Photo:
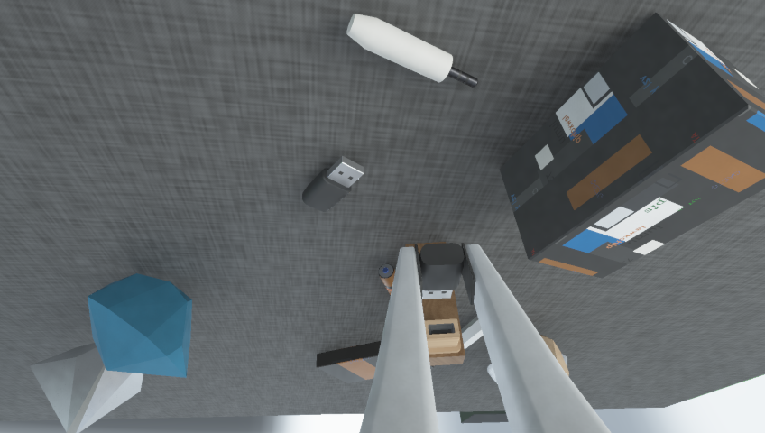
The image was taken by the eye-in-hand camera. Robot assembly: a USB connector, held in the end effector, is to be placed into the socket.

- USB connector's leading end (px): (435, 293)
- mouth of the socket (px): (441, 328)
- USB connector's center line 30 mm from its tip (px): (441, 256)
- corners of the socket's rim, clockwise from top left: (427, 324), (453, 323), (455, 333), (428, 334)
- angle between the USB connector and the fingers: 68°
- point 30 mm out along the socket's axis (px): (447, 301)
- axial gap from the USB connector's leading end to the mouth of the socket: 32.5 mm
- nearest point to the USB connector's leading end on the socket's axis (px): (447, 298)
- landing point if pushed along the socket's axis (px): (431, 324)

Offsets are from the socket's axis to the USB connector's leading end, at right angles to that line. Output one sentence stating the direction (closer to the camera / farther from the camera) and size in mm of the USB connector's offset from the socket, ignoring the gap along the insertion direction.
The USB connector is 0.9 mm farther from the camera.

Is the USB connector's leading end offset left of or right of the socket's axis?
left
